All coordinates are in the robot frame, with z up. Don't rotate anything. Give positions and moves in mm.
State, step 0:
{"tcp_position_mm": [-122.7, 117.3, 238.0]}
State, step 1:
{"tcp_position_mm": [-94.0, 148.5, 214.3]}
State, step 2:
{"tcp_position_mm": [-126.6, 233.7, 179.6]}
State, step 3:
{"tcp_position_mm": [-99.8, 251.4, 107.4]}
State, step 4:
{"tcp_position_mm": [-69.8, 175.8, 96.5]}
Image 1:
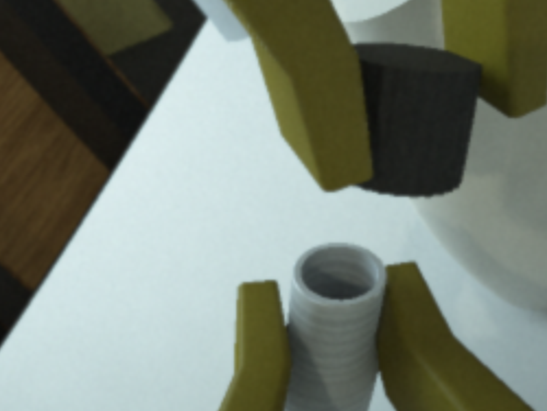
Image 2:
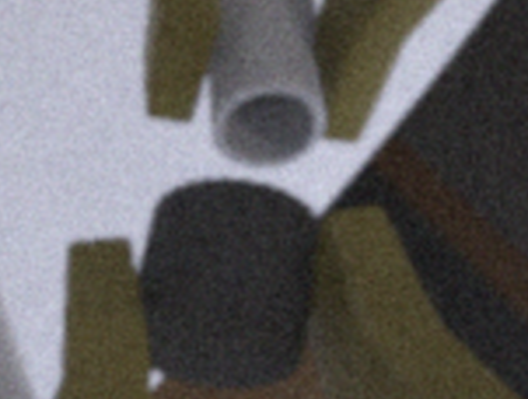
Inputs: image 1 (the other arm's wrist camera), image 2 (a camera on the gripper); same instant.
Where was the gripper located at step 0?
[-122.7, 117.3, 238.0]
